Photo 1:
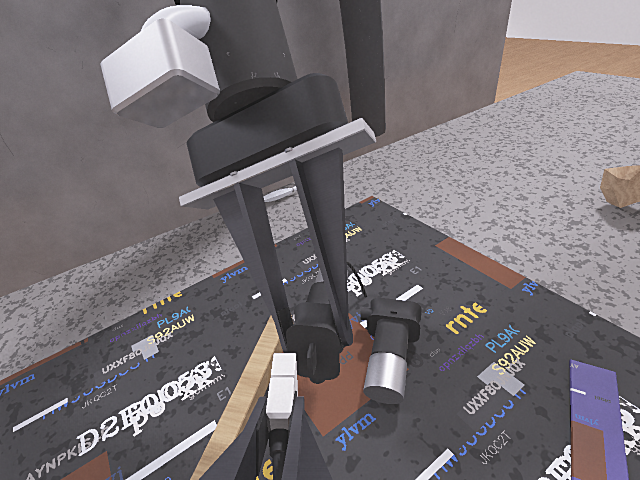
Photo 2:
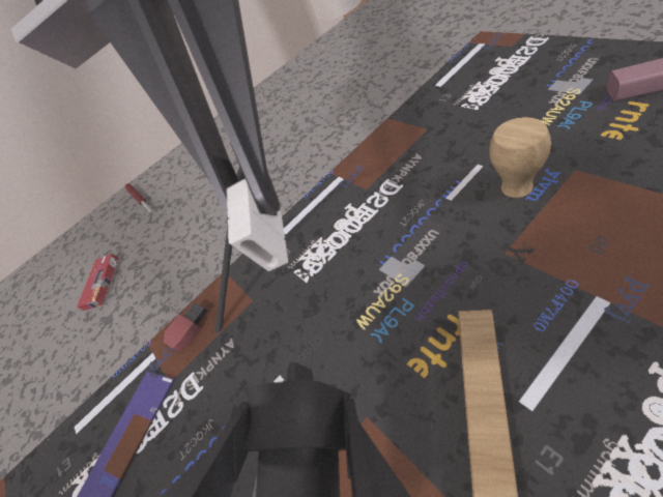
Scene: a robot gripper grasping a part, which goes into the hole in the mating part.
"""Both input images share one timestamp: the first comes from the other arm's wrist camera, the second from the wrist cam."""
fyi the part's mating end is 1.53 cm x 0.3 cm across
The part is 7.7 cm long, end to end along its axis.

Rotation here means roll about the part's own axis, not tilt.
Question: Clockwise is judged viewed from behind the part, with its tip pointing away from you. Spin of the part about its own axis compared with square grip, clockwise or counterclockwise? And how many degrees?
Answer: Counterclockwise, 23 degrees
